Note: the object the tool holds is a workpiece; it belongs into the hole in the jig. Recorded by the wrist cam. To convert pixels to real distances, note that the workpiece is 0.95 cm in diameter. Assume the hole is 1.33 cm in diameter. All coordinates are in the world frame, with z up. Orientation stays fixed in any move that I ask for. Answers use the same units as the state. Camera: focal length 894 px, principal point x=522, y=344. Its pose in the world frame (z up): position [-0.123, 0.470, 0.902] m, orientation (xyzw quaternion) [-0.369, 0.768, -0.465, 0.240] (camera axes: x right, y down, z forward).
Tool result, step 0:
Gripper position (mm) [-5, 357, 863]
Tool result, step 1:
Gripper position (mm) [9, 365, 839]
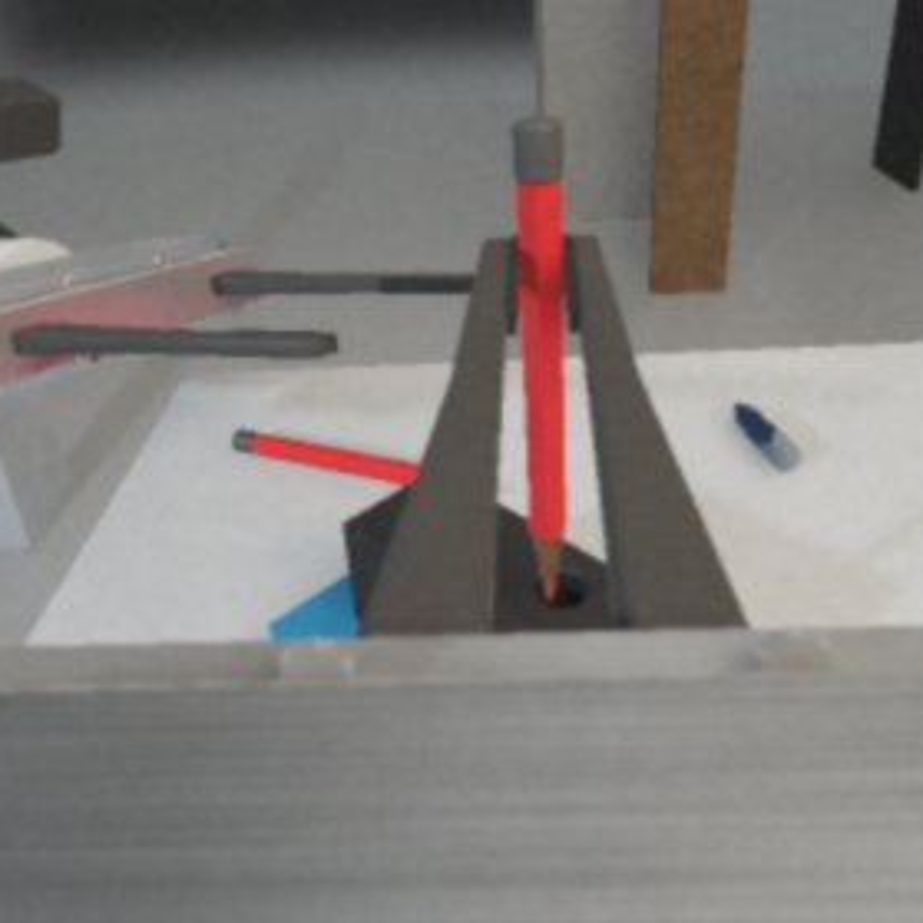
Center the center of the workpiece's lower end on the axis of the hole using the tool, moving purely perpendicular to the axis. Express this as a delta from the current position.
[5, -7, 0]

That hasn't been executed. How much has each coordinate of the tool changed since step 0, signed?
[14, 8, -24]

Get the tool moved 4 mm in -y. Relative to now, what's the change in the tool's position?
[0, -4, 0]
